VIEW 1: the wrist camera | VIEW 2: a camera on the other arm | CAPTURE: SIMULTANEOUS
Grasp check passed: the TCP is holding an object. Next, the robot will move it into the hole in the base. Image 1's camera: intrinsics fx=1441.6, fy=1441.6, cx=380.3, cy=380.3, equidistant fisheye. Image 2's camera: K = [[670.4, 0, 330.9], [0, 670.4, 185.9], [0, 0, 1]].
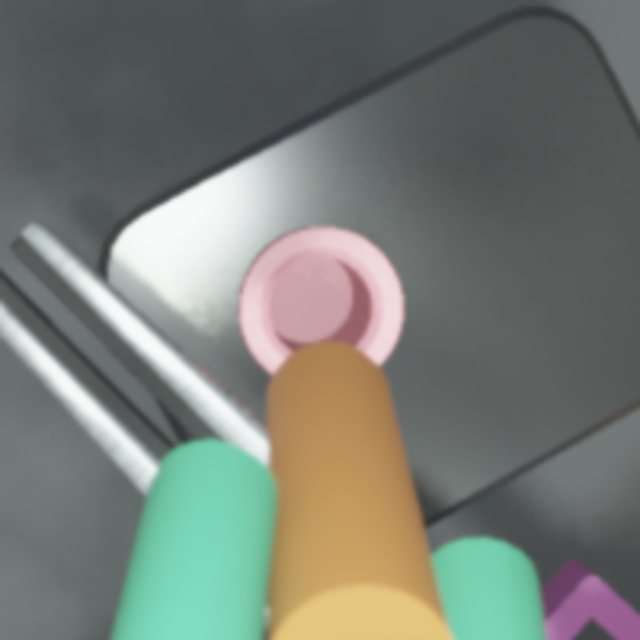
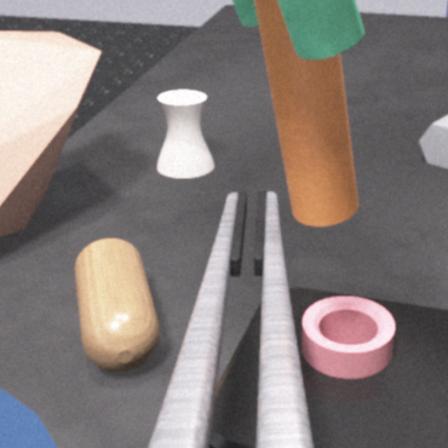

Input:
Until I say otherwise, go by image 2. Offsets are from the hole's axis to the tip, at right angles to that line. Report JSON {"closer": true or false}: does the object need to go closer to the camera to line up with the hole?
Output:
{"closer": false}
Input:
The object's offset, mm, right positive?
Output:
-6.4 mm
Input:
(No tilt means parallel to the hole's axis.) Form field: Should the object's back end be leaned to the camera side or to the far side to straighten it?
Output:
The back end should be leaned 6° to the far side.
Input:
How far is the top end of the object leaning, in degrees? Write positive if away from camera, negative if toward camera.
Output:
-6°
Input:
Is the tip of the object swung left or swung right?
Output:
It's swung right.
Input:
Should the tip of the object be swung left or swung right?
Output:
It should be swung left.
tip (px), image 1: [328, 400]
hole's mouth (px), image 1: [321, 309]
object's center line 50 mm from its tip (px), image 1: [354, 612]
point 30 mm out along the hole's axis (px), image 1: [348, 331]
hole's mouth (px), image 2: [348, 322]
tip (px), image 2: [325, 207]
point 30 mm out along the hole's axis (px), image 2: [356, 205]
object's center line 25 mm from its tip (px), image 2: [308, 93]
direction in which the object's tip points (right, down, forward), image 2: [0.12, 0.85, 0.51]
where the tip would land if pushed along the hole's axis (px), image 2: [319, 333]
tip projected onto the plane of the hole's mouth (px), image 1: [304, 366]
